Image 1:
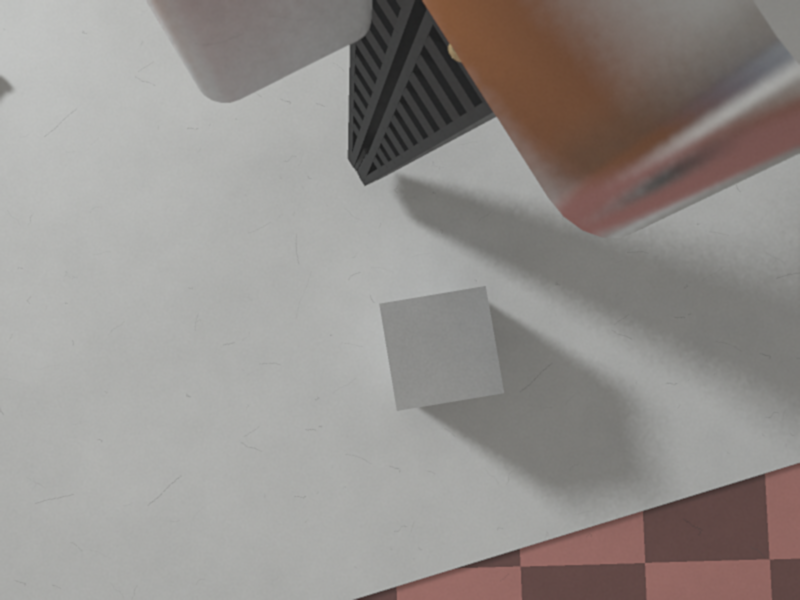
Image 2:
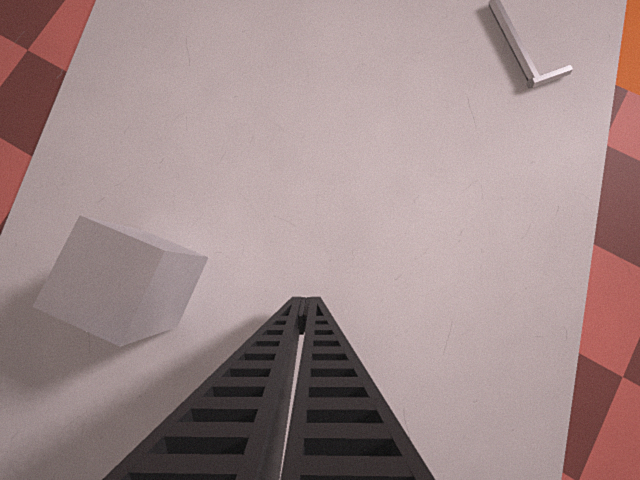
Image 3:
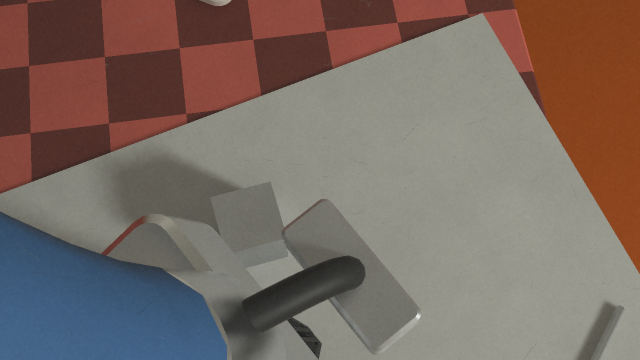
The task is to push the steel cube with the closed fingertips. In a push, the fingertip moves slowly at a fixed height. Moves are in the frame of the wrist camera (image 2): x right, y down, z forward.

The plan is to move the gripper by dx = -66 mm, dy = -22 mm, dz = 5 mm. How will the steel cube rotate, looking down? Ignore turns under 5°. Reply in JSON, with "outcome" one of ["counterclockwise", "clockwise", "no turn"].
{"outcome": "counterclockwise"}
